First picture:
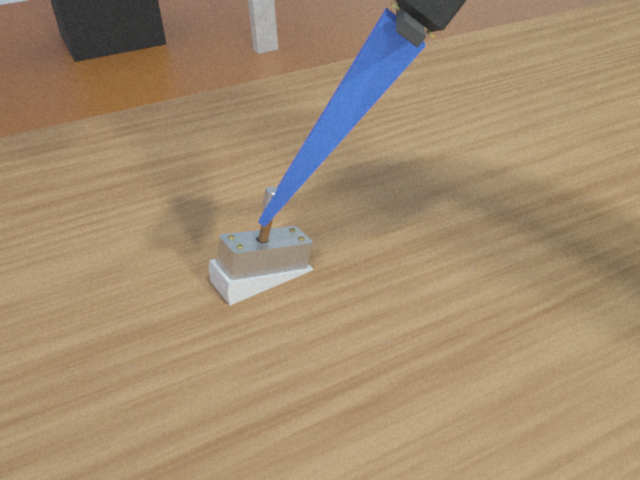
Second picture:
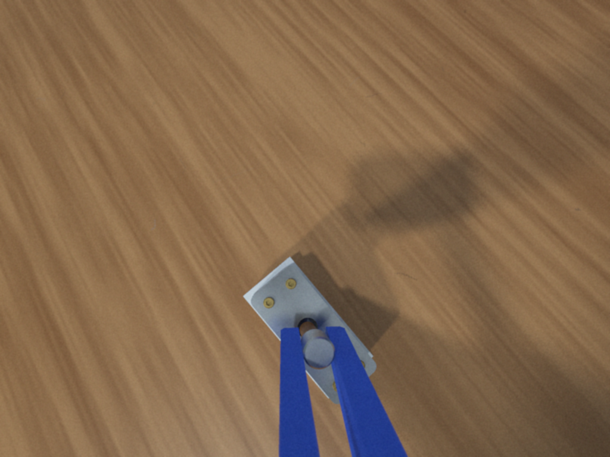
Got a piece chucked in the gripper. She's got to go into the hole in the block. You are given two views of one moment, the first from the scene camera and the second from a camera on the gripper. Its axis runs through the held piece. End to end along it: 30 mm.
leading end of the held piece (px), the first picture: (263,239)
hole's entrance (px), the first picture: (262,239)
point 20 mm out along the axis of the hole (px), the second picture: (314,339)
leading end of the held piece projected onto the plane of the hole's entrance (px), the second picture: (307,329)
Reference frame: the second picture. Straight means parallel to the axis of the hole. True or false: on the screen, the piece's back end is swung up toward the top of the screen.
False
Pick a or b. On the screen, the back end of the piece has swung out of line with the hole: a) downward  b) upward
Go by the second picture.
a
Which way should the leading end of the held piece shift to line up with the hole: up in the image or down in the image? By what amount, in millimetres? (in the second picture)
up, 0.4 mm
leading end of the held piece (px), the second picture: (307,329)
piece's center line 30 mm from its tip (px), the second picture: (319,353)
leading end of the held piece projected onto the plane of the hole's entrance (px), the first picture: (263,240)
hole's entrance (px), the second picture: (307,328)
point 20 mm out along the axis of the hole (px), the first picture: (267,207)
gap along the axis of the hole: 0.3 mm
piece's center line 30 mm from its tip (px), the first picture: (273,190)
